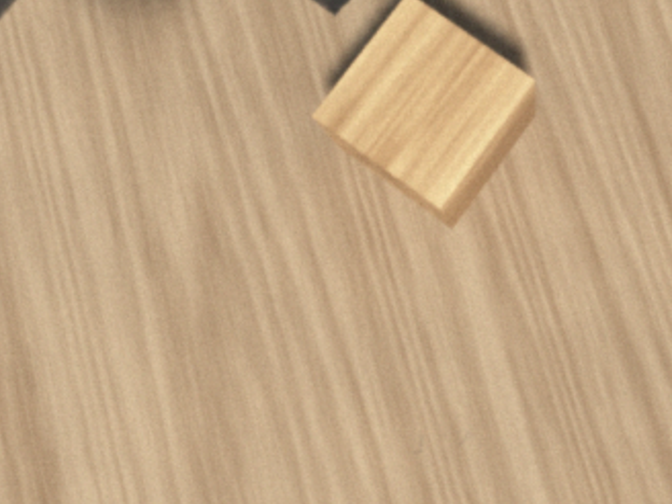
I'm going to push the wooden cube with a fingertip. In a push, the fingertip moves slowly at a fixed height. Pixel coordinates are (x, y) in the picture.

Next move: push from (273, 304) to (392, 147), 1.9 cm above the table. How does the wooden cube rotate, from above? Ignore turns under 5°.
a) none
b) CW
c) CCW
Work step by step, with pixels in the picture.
In the picture, it goes mostly up.
The center of mass is at (431, 116). Projected to the push's height, it's at (427, 107).
The push's line passes through the center of mass.
Pushing up, through the center of mass, slides it with almost no turn.
Answer: a
